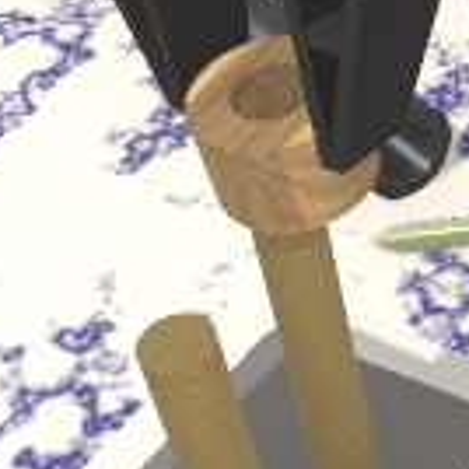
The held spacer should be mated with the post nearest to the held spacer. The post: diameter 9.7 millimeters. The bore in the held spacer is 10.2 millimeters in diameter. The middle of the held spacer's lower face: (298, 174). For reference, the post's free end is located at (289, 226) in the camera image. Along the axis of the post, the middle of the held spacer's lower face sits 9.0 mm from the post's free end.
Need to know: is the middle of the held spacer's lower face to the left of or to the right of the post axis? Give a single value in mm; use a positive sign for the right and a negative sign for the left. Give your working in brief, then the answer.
Leading end at (298, 174), post at (289, 226)
Gap along the axis ≈ 9.0 mm
Pushed straight on, it lands at (310, 228)
Its miss has a component of 20.6 px to the right
Scale that way ≈ 7.84 px/mm
Offset = 20.6 / 7.84 = 2.6 mm
Answer: 2.6
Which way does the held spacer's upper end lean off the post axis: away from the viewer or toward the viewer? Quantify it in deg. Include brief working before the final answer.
If it were straight, the held spacer would be seen about 52° from end-on
It's seen about 48° from end-on
Its upper end leans 52 - 48 = 4° toward the viewer, so its leading end points away from the viewer
Answer: 4° toward
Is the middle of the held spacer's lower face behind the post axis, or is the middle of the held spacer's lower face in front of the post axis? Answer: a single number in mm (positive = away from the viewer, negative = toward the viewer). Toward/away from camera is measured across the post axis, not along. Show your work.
Leading end at (298, 174), post at (289, 226)
Gap along the axis ≈ 9.0 mm
Pushed straight on, it lands at (310, 228)
Its miss has a component of 6.3 px toward the viewer
Scale that way ≈ 5.0 px/mm
Offset = 6.3 / 5.0 = 1.3 mm
Answer: -1.3
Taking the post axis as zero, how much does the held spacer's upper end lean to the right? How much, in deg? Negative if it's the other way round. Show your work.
Leading end at (298, 174)
10 mm back along its center line: (278, 114)
If it were straight, that would be at (283, 109)
The difference has a component of 5.8 px to the left
At about 8.5 px/mm, that's 5.8 / 8.5 = 0.7 mm
Its upper end leans asin(0.7 / 10) = 4° that way, so its leading end points to the right
Answer: -4
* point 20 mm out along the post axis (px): (258, 101)
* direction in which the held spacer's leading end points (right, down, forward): [0.12, 0.66, 0.74]
